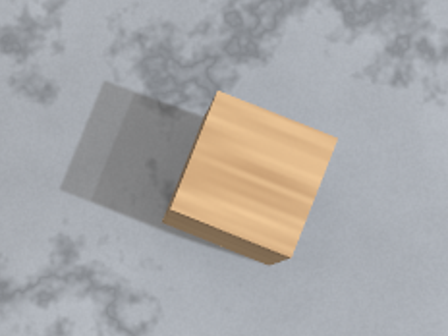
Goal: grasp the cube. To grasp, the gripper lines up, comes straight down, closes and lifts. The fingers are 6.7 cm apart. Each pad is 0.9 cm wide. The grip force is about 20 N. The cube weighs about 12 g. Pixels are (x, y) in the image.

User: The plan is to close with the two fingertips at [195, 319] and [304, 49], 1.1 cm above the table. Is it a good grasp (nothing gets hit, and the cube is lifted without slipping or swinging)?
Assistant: Yes
